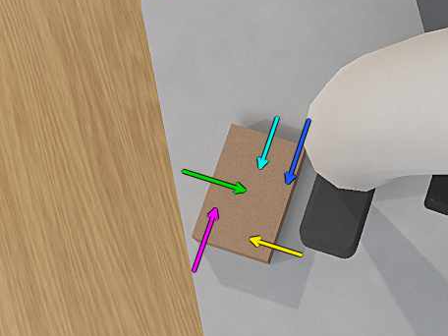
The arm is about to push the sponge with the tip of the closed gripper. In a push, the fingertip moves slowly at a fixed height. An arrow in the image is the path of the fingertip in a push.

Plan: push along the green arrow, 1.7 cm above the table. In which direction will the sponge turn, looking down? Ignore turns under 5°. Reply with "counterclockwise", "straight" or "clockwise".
straight
